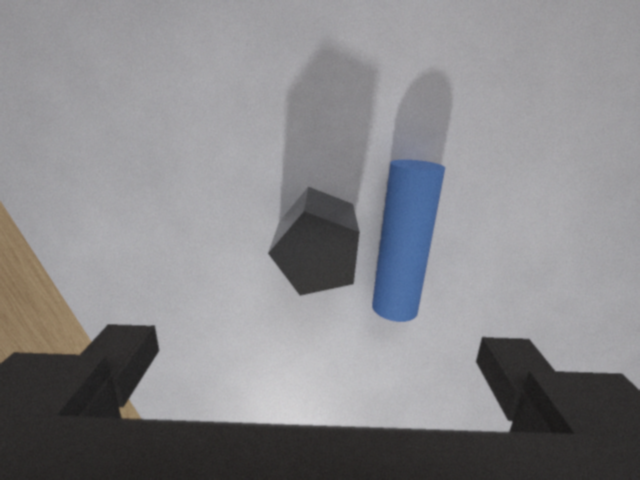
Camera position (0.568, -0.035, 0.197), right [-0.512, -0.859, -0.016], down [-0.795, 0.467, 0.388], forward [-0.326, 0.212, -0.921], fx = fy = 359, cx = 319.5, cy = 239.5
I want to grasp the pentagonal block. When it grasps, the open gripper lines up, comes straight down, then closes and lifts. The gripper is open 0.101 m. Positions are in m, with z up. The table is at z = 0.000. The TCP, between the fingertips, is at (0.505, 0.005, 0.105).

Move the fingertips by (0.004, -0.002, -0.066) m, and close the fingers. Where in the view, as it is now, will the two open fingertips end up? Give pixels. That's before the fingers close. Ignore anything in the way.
(213, 242) and (424, 249)

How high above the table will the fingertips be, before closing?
0.040 m

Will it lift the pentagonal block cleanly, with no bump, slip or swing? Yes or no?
Yes

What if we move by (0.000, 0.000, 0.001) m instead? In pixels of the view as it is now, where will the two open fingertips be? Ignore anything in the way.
(157, 338) and (478, 349)

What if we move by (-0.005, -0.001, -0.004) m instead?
(176, 338) and (482, 349)
